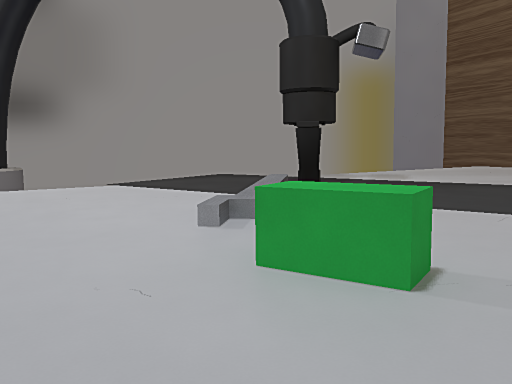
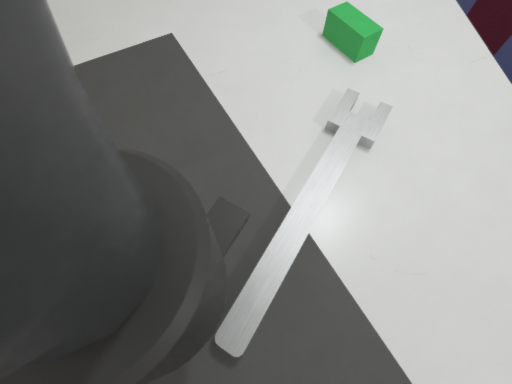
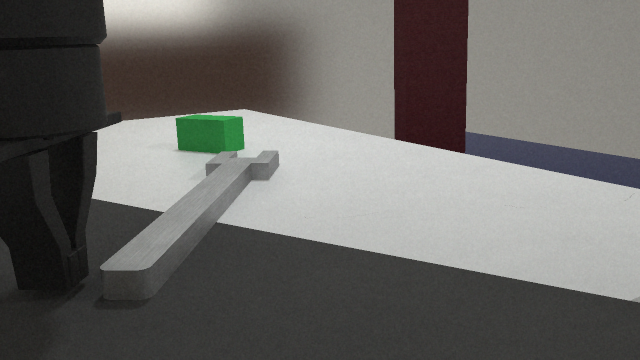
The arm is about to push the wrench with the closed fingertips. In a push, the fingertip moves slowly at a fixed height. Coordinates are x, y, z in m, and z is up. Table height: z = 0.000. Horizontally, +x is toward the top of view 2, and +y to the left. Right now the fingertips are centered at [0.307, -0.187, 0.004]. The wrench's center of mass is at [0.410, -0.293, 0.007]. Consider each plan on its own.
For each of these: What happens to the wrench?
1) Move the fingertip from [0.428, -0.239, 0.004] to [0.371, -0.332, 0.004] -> It slides, and turns counterclockwise by about 30° (seen from above).
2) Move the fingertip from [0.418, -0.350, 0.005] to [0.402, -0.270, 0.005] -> It slides along with almost no turn.
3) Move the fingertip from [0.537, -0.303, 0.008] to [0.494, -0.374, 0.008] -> It slides, and turns clockwise by about 20° (seen from above).
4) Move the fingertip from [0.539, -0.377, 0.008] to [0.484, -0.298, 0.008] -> It slides, and turns counterclockwise by about 15° (seen from above).
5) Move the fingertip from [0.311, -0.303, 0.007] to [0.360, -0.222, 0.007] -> It slides, and turns clockwise by about 20° (seen from above).
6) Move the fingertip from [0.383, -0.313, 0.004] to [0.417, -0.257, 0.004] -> It slides, and turns clockwise by about 25° (seen from above).
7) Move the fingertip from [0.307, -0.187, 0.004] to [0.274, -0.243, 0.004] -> It slides, and turns counterclockwise by about 15° (seen from above).
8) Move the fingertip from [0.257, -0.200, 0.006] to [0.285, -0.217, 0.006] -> It slides along with almost no turn.
